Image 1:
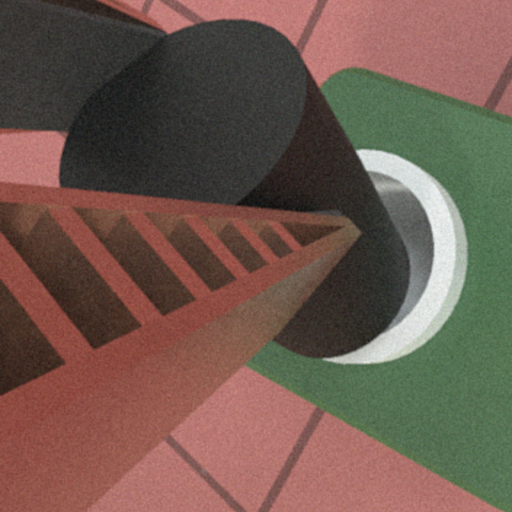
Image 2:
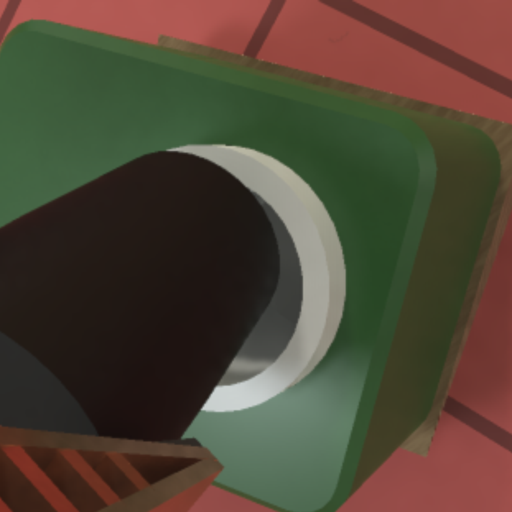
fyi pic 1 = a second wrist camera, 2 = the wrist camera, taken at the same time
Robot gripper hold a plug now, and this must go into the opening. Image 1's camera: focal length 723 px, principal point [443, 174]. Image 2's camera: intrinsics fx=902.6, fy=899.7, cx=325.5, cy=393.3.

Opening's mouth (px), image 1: [353, 253]
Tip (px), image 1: [335, 281]
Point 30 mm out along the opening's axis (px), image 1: [252, 226]
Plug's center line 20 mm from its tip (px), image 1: [280, 224]
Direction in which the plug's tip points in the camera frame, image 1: [0.26, 0.52, 0.81]
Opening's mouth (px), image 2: [204, 282]
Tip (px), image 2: [188, 247]
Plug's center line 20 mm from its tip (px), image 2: [109, 319]
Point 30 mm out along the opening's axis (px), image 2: [69, 317]
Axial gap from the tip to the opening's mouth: 4.3 mm
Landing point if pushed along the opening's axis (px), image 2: [204, 244]
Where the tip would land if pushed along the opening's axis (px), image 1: [347, 283]
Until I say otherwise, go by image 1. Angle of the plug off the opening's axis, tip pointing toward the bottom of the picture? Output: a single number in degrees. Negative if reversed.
19
